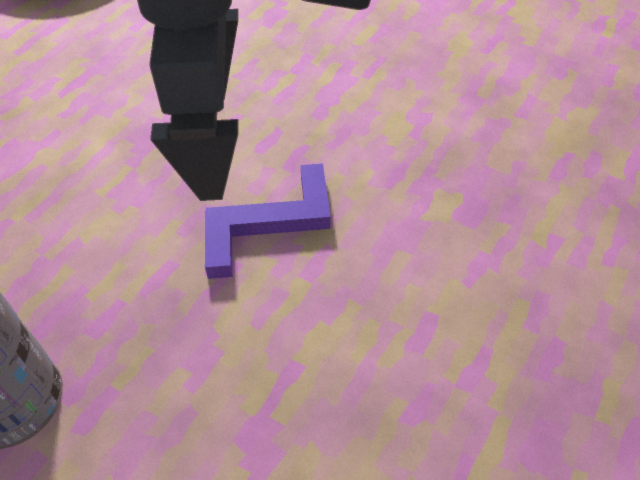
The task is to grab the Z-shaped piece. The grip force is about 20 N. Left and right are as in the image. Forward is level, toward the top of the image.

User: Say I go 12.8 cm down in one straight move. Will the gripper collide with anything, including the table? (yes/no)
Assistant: yes
